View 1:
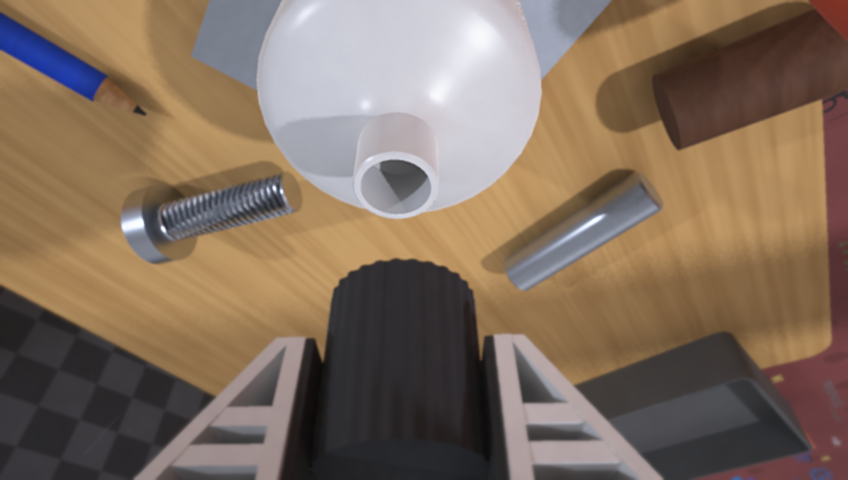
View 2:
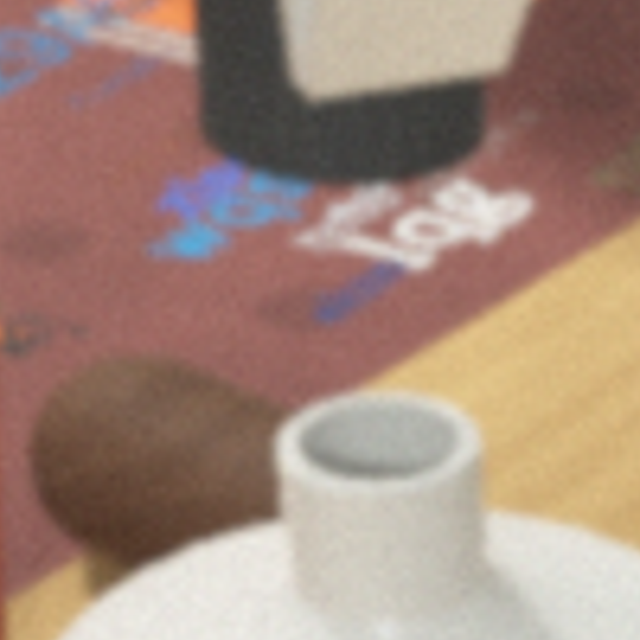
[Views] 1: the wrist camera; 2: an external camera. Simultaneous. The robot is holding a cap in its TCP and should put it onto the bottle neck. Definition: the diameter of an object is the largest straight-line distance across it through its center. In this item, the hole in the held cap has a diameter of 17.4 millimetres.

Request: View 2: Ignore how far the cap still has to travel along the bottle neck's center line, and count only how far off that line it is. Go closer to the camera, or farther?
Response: Closer.

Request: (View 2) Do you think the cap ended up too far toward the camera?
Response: No

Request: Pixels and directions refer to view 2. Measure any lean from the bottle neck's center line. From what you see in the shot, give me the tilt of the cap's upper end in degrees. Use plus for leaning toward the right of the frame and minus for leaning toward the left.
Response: 1.8°

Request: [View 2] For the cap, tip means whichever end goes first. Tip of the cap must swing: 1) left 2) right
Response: 2

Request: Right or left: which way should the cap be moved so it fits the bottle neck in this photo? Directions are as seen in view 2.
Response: right

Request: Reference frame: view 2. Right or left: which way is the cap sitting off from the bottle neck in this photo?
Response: left

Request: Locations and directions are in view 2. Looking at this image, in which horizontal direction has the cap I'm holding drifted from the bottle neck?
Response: To the left.
